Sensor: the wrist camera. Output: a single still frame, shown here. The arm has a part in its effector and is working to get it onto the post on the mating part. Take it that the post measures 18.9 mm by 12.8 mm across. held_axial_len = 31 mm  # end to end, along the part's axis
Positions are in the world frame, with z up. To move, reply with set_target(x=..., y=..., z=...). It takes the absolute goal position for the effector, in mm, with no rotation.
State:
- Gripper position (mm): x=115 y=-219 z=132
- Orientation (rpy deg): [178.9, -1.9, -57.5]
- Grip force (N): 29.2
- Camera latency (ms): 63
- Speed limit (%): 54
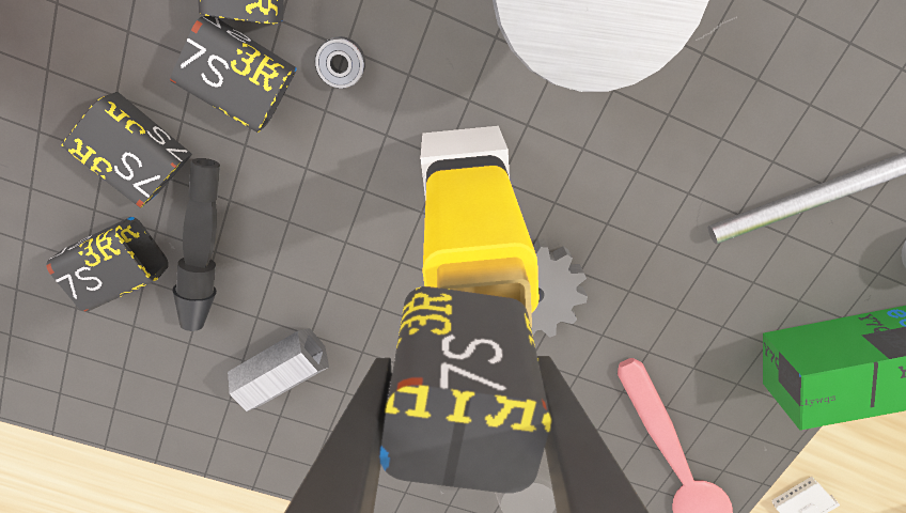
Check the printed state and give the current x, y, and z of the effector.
x=115 y=-219 z=132

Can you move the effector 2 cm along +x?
set_target(x=135, y=-219, z=132)

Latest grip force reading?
29.2 N
